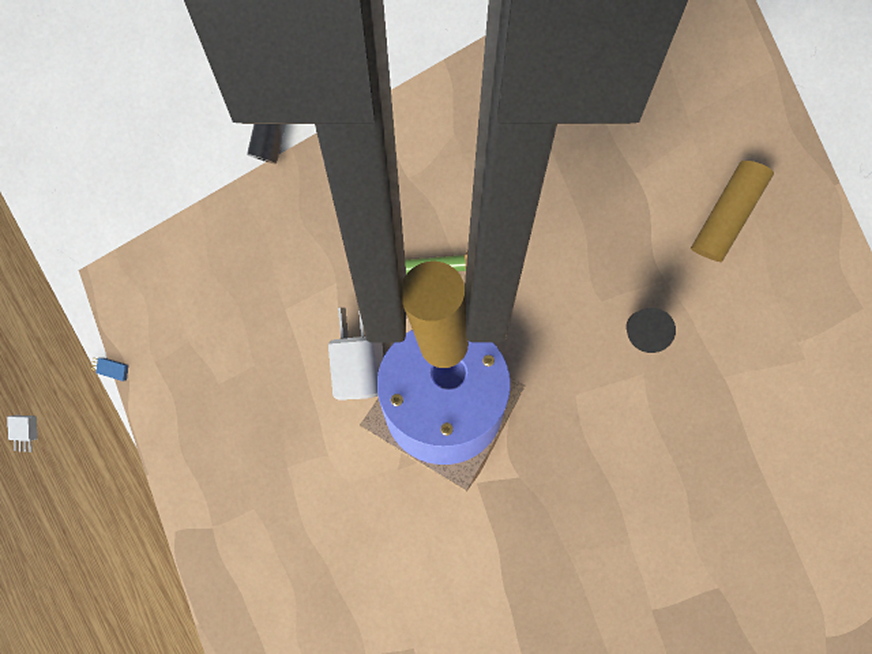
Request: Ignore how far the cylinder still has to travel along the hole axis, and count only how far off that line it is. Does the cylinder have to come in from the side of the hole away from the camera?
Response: No

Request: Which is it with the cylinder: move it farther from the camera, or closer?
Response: Move it farther from the camera, 25.1 mm.

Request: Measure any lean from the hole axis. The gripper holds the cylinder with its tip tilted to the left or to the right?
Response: The tip is tilted to the right.

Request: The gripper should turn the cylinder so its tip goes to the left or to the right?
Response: So the tip goes to the left.

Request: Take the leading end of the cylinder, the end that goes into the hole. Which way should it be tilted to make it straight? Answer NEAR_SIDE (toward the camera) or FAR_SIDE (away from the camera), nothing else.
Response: NEAR_SIDE

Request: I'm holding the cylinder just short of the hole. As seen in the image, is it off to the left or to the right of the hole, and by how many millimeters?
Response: To the left, 1.8 mm

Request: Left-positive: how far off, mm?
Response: 1.8 mm
